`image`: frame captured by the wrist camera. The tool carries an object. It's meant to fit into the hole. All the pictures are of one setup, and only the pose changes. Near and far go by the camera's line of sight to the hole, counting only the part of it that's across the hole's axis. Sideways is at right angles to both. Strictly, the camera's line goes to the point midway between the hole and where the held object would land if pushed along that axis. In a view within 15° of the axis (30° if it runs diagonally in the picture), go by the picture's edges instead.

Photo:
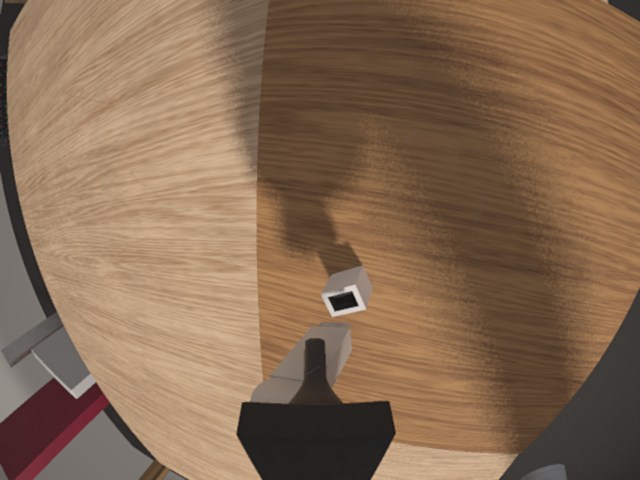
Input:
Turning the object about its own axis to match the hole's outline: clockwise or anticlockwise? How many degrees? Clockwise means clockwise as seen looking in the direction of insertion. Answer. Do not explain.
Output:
14 deg anticlockwise

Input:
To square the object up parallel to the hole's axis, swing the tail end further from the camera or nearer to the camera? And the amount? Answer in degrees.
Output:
7 deg further

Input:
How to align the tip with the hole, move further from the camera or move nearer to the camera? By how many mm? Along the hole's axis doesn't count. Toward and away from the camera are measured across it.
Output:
2.9 mm nearer

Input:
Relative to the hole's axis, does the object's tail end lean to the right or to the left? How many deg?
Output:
6 deg left

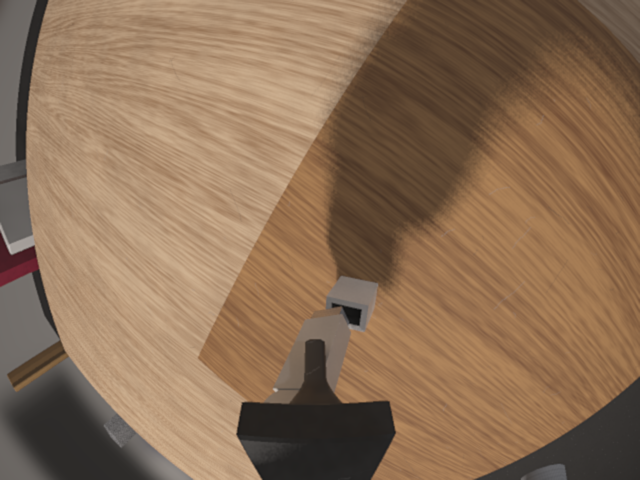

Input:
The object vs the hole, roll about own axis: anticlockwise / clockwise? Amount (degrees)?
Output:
24 deg anticlockwise

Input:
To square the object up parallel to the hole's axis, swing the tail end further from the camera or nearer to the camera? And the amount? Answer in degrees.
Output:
5 deg nearer

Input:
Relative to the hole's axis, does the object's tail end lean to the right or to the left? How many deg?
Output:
8 deg right

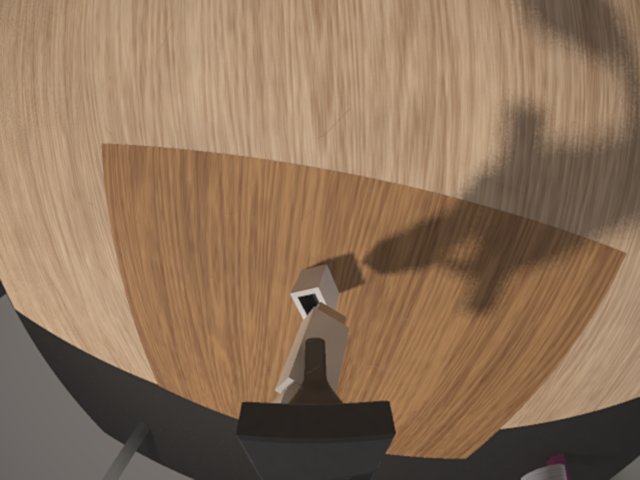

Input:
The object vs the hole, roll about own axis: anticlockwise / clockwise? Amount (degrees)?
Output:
37 deg anticlockwise

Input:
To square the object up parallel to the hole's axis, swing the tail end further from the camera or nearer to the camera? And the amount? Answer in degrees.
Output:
0 deg

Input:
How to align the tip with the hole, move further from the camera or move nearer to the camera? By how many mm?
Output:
5.5 mm further

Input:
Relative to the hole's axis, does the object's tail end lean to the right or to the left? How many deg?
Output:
0 deg

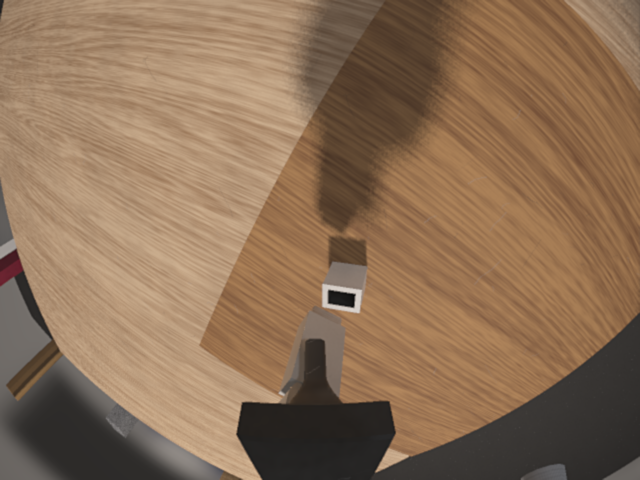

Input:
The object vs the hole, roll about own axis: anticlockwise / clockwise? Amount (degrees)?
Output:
26 deg clockwise

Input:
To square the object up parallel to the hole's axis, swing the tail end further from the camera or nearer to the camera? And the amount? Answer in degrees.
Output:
7 deg further

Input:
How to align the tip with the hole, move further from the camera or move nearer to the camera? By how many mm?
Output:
0.7 mm further

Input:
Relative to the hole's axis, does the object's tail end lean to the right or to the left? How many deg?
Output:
7 deg right

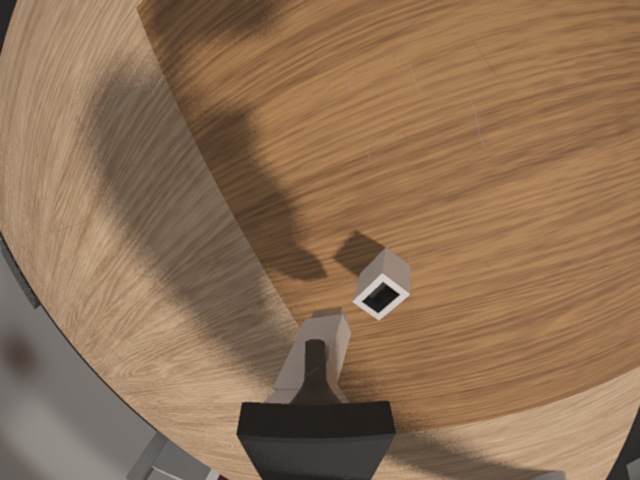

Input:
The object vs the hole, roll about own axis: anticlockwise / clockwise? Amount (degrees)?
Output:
33 deg clockwise

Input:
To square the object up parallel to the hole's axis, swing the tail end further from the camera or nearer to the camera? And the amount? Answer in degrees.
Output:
0 deg

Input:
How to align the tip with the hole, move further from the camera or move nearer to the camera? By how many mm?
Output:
16.2 mm nearer

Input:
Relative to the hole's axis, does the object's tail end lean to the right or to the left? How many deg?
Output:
0 deg

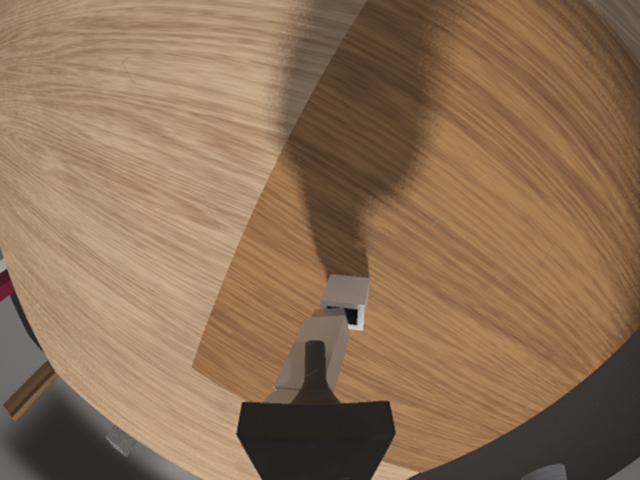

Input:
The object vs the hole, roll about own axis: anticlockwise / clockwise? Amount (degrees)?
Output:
15 deg anticlockwise

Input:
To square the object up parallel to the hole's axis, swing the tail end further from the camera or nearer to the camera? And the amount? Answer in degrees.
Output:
2 deg nearer

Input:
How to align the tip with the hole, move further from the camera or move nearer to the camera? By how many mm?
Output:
1.3 mm nearer

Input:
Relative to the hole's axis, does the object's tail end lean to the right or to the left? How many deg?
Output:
1 deg left

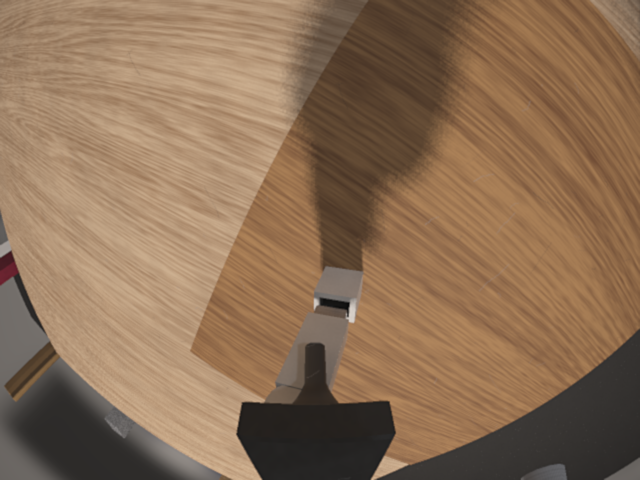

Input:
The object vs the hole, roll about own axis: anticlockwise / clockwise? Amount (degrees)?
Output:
0 deg

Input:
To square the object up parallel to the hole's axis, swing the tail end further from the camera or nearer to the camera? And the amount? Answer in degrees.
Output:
0 deg

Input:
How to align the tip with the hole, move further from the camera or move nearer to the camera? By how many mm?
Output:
0.0 mm

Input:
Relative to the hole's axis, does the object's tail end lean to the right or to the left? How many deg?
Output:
0 deg

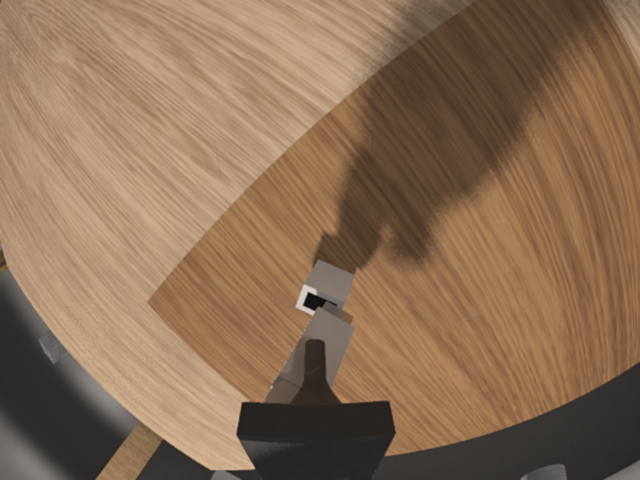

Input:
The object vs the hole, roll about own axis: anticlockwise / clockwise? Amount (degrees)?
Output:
6 deg clockwise

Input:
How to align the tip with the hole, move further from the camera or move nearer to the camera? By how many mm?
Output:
0.5 mm nearer

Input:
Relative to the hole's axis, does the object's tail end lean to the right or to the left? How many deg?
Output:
3 deg left
